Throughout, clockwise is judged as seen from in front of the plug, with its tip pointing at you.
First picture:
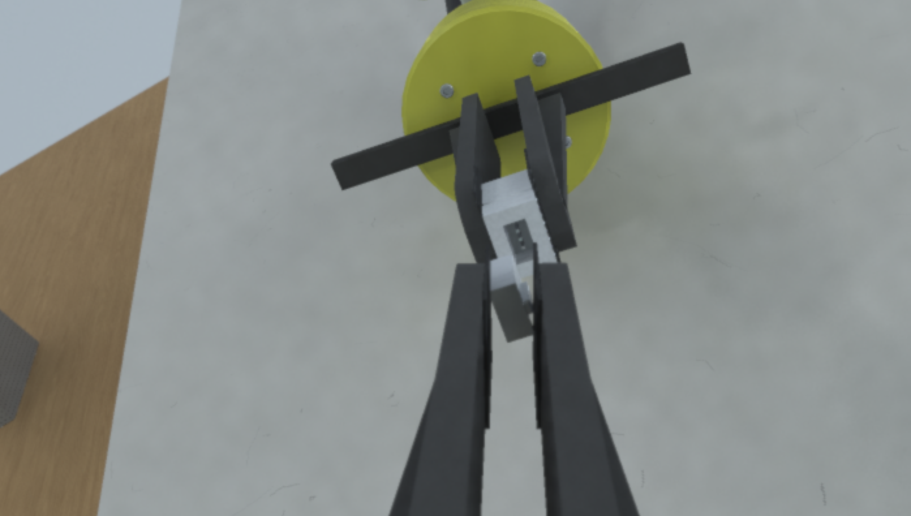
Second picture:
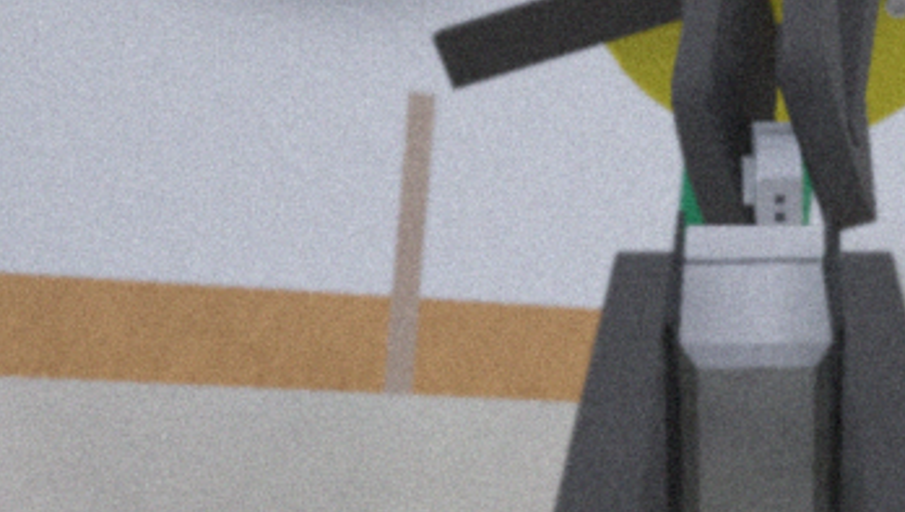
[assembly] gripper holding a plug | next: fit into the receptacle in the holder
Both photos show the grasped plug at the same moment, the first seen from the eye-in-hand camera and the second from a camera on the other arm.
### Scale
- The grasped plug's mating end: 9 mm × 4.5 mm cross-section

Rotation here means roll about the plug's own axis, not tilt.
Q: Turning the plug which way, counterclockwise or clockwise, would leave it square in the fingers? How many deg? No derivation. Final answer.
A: 18° counterclockwise
